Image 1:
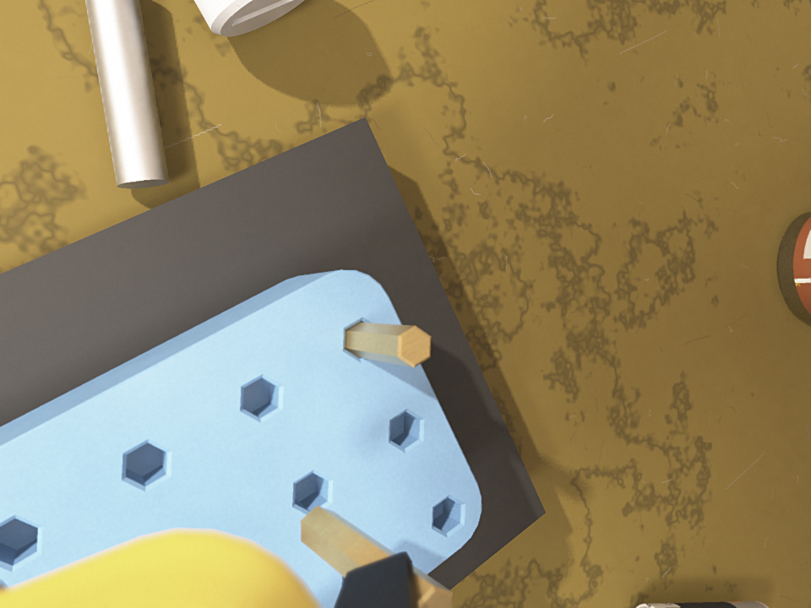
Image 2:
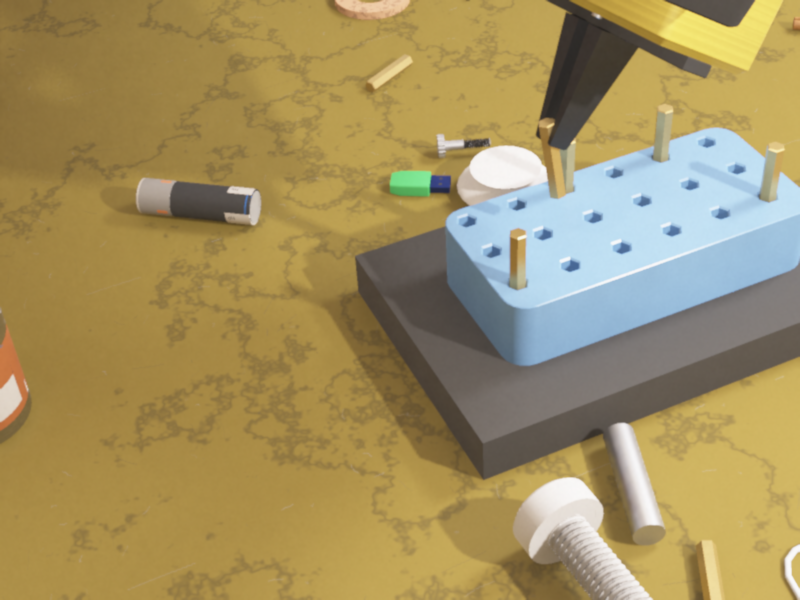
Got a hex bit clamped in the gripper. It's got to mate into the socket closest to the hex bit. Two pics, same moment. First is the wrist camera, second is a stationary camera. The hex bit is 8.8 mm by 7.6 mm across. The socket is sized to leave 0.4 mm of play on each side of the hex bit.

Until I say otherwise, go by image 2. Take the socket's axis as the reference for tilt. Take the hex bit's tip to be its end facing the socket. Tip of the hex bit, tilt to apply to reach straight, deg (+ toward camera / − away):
-3°
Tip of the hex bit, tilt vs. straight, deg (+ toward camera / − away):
3°
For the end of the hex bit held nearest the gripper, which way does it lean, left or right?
left
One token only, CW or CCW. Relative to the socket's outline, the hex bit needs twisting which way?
CW
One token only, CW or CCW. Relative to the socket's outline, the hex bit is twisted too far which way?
CCW
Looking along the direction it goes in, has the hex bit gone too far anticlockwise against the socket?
Yes
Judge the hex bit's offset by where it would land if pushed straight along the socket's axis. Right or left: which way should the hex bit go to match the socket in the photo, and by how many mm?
Left, 6.7 mm
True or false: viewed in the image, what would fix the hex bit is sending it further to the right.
False
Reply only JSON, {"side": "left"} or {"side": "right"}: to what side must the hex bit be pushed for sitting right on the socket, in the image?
{"side": "left"}
